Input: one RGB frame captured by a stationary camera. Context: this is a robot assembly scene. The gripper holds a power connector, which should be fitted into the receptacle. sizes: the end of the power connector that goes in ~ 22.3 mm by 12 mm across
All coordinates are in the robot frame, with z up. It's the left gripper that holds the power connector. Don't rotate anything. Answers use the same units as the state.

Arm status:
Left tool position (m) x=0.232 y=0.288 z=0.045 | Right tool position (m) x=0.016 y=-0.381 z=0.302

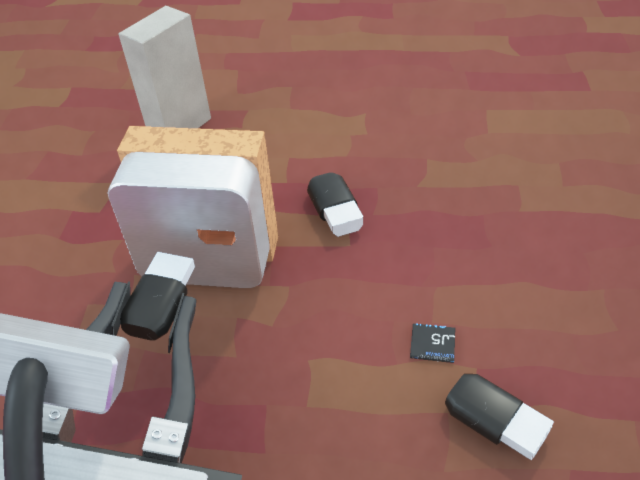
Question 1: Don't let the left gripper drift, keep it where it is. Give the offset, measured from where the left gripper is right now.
x=0.000 y=0.000 z=0.000
